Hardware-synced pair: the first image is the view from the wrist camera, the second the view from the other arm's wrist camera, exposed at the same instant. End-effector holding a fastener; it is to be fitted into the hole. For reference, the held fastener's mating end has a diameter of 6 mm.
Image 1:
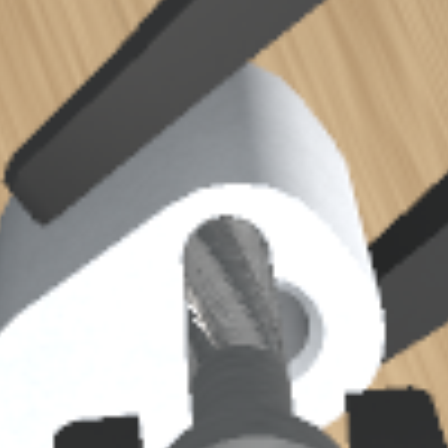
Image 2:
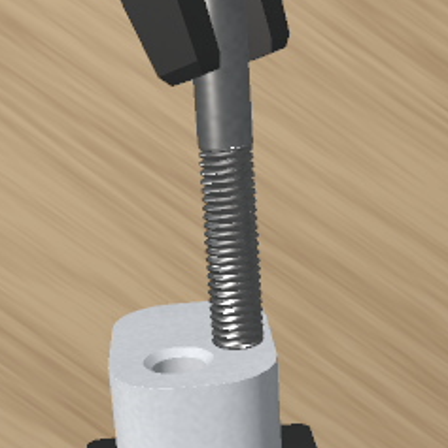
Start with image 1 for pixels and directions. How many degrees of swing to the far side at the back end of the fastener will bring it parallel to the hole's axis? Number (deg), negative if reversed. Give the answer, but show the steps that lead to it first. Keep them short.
If it were straight, the fastener would be seen about 21° from end-on
It's seen about 21° from end-on
Its back end leans 21 - 21 = 0°
Answer: 0

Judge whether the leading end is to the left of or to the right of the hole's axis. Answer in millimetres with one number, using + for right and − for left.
-1.9

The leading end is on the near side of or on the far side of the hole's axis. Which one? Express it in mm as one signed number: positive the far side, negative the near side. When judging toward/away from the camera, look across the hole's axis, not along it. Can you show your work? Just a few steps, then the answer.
Image 1: leading end at (226, 255), hole at (263, 333)
Image 2: leading end at (238, 341), hole at (178, 360)
Let g be the gap along the axis, d the offset away from image 1's camera, and s the offset to the right in image 1
s ≈ -1.9 mm
In image 1 it looks -5.4 mm out along the axis: 0.38 g + 0.92 d + 0.01 s = -5.4
In image 2 it looks 1.6 mm out along the axis: 0.93 g + 0.19 d - 0.32 s = 1.6
Solving: g = 2.5 mm, d = -6.9 mm
Answer: -6.9
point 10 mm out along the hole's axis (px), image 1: (271, 393)
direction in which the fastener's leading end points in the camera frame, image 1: [-0.02, -0.36, 0.93]
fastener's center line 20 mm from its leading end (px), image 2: (226, 165)
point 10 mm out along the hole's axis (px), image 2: (171, 277)
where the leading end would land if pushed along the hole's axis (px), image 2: (239, 361)
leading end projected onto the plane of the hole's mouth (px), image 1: (225, 242)
